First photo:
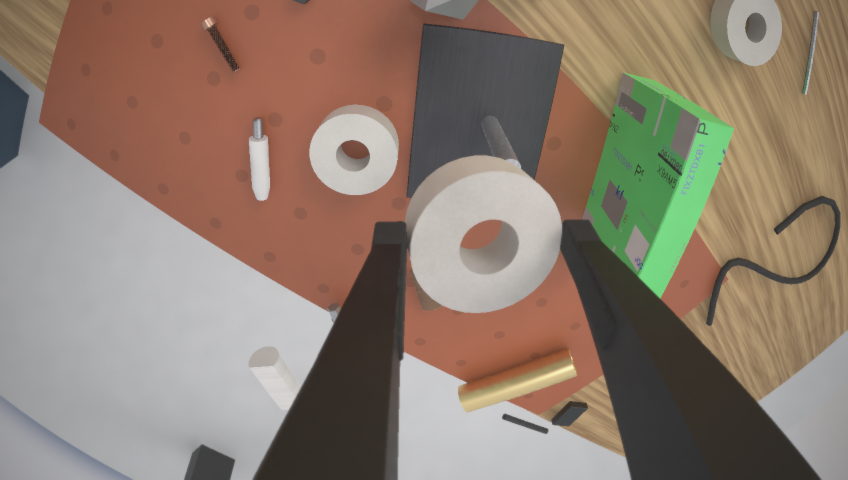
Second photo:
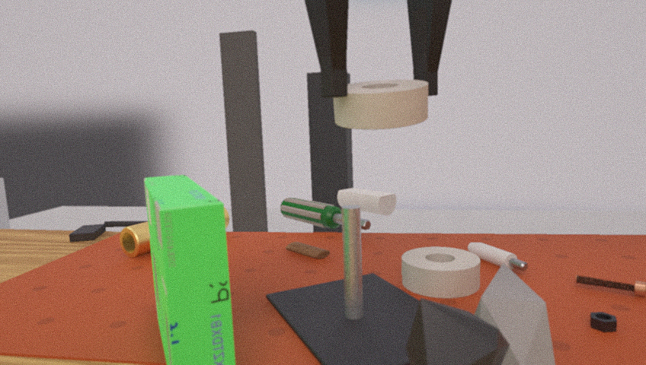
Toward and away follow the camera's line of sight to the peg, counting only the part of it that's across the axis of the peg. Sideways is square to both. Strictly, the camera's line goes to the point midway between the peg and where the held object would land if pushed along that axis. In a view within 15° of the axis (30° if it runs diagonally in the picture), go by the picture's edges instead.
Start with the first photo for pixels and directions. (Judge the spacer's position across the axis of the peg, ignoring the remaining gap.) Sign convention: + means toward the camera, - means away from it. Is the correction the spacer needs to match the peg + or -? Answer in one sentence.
The correction is -.
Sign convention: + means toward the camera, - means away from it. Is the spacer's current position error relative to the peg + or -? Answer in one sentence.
The error is +.
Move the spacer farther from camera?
Yes
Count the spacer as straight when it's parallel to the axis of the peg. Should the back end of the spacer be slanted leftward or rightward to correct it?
It should be slanted leftward.
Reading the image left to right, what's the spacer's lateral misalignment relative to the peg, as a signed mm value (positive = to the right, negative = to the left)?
-17.0 mm
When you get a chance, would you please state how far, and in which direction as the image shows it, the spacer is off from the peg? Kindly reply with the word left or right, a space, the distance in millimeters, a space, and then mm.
left 17.0 mm
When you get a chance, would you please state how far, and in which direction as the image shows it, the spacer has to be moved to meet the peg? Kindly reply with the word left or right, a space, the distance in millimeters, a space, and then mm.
right 17.0 mm
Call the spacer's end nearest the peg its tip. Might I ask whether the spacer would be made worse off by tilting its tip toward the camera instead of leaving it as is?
No
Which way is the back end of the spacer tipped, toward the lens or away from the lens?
Toward the lens
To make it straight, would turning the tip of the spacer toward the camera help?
Yes
